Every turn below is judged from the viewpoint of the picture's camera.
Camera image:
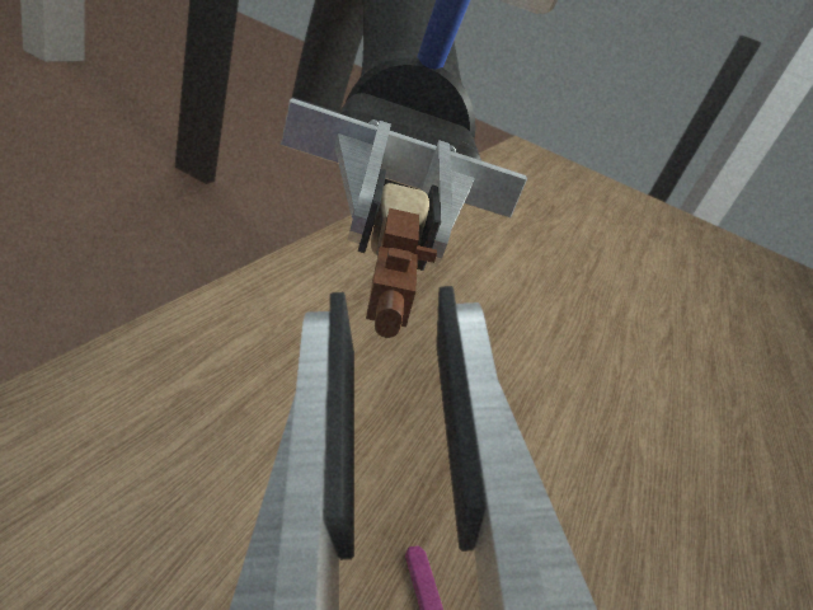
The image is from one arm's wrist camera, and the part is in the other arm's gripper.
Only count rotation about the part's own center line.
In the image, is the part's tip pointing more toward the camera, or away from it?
toward
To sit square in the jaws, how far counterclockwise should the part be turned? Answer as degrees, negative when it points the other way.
-4.9
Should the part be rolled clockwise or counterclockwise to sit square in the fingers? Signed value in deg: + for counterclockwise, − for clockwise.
-4.9
